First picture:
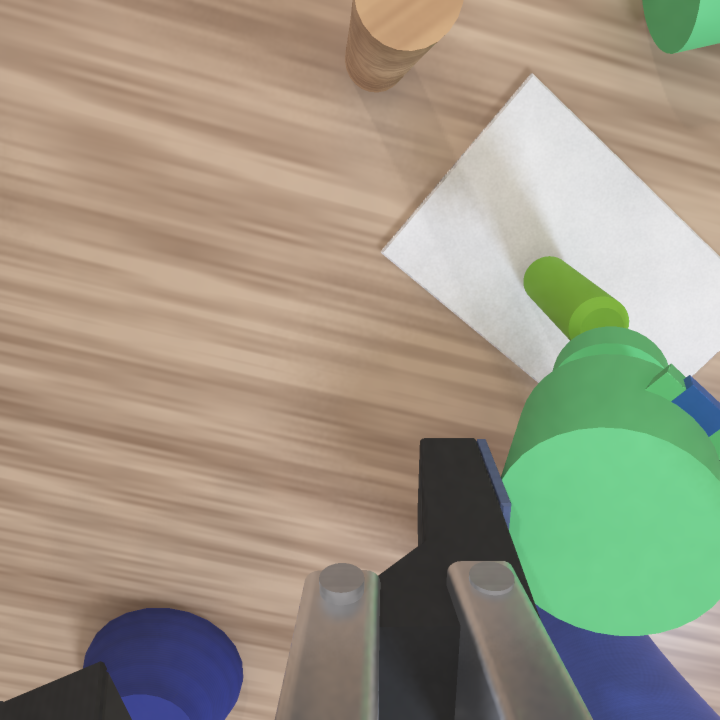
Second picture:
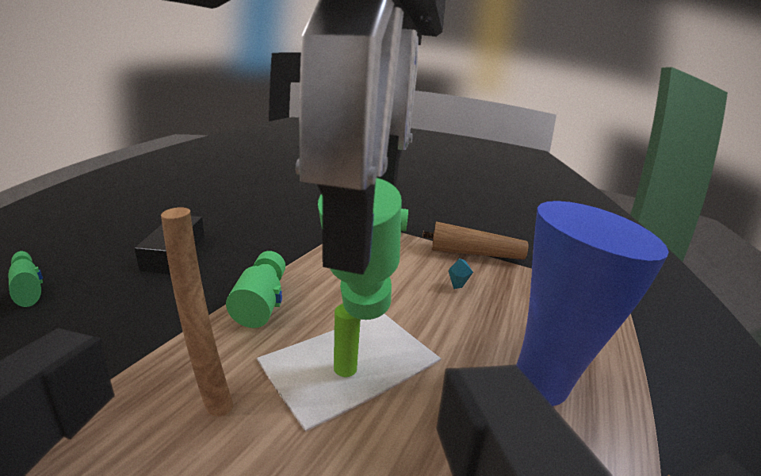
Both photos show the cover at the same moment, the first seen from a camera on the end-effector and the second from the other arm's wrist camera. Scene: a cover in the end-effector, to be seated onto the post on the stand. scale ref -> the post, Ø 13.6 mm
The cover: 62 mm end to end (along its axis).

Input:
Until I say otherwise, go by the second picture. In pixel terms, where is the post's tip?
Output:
(348, 308)
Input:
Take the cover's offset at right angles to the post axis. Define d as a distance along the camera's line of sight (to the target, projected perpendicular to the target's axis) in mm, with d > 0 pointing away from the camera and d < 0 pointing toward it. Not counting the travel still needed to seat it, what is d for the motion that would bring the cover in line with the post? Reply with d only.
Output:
1.6
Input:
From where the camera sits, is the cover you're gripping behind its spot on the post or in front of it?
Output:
In front
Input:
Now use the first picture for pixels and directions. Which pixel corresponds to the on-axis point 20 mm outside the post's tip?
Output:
(638, 361)
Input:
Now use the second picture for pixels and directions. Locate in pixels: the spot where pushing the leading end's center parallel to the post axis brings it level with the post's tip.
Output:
(366, 311)
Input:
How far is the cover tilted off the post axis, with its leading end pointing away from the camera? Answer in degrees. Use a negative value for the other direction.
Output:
19
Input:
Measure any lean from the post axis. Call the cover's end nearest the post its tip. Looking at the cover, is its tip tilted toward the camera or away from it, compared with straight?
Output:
away
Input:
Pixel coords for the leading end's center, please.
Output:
(367, 299)
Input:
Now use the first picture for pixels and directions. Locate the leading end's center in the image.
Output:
(609, 379)
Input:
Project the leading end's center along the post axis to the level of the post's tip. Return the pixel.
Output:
(598, 368)
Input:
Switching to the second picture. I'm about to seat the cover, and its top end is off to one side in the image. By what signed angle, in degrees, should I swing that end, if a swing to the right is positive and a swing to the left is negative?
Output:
6°
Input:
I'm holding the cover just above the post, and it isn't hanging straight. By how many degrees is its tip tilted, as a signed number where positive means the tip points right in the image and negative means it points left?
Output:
6°
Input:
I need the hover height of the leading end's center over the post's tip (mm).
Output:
7.0 mm
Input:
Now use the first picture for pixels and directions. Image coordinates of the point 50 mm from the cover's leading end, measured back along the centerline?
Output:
(609, 492)
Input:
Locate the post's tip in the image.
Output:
(601, 328)
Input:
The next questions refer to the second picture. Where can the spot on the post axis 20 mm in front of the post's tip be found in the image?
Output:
(349, 274)
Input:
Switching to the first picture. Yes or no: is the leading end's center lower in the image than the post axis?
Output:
Yes
